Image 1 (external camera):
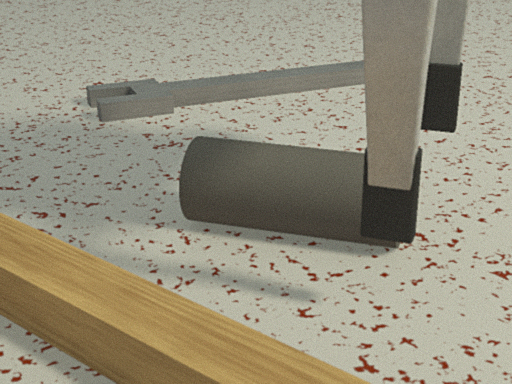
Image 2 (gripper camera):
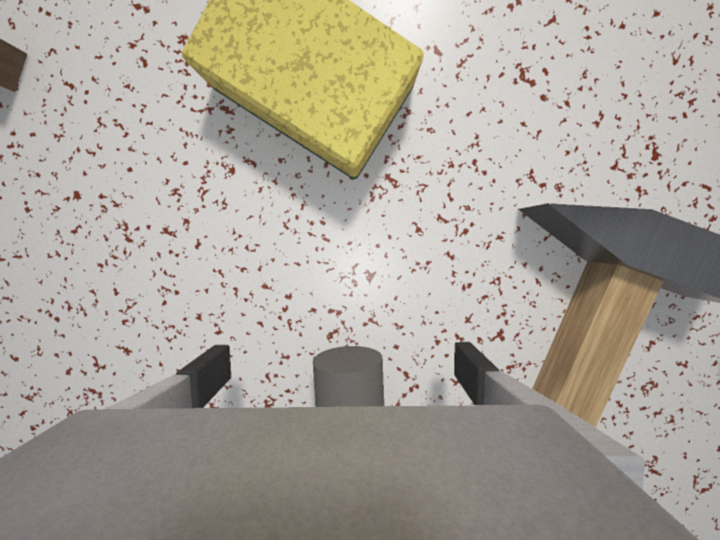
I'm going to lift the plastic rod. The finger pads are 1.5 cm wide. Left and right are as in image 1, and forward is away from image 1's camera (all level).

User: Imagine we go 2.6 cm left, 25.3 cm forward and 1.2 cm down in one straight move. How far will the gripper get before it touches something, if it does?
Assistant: About 4.2 cm
